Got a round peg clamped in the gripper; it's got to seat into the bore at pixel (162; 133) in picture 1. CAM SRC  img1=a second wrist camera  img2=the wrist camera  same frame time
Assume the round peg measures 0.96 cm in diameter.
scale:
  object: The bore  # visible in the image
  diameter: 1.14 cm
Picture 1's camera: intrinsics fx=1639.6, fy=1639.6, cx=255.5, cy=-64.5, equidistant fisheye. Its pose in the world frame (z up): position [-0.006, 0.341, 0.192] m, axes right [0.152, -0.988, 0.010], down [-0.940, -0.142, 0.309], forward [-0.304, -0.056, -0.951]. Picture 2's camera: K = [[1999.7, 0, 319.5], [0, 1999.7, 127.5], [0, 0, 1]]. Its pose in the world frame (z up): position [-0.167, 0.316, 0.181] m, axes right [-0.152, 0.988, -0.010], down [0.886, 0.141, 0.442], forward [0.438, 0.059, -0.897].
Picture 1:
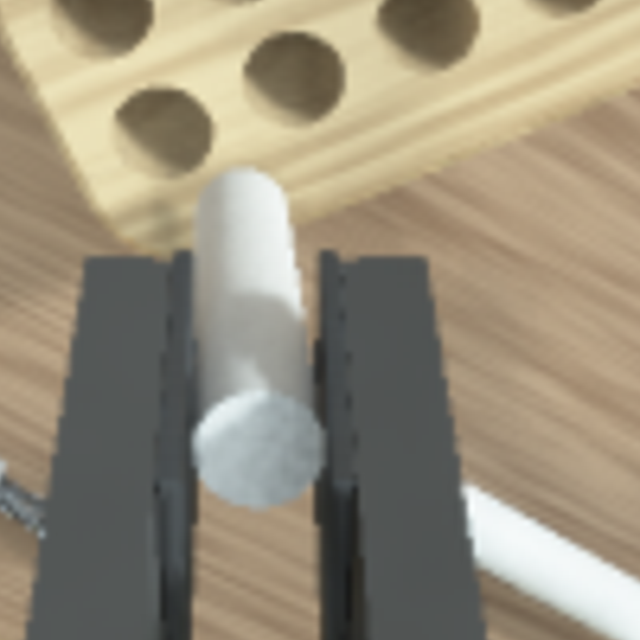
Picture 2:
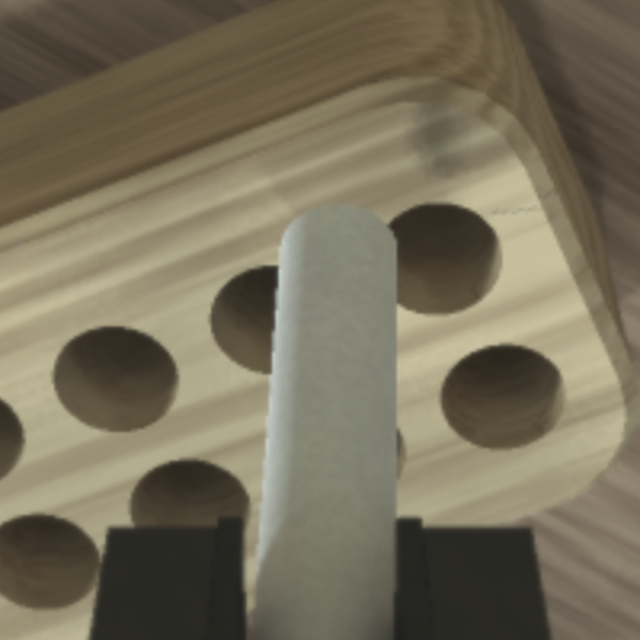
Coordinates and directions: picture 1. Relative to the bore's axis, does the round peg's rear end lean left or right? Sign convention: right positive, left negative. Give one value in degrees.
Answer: 0.7
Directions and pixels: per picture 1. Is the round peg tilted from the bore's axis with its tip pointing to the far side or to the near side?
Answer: Far side
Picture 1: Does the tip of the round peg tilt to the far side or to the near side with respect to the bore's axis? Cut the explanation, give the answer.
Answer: Far side
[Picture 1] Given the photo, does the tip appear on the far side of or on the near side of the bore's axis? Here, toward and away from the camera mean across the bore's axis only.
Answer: Far side
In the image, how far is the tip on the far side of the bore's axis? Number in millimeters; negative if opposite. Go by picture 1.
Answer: 5
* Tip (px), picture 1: (241, 212)
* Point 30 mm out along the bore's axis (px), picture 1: (148, 268)
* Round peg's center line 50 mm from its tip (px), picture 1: (256, 408)
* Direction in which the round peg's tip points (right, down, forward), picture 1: [-0.03, -0.14, 0.99]
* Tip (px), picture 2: (339, 250)
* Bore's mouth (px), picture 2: (437, 259)
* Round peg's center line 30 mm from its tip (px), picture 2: (328, 521)
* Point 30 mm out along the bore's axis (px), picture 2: (455, 463)
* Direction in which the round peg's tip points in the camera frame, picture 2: [0.03, -0.59, 0.81]
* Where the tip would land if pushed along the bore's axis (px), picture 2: (339, 203)
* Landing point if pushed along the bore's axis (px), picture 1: (241, 178)
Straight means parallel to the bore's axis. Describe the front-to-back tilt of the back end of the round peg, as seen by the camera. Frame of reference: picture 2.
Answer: Leaning away from the camera
